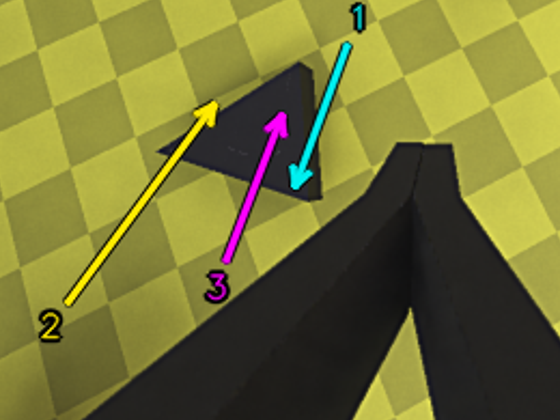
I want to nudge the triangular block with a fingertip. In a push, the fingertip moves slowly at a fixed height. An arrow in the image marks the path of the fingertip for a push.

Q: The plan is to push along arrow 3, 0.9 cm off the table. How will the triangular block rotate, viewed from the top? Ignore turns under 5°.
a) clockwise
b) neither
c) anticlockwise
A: c
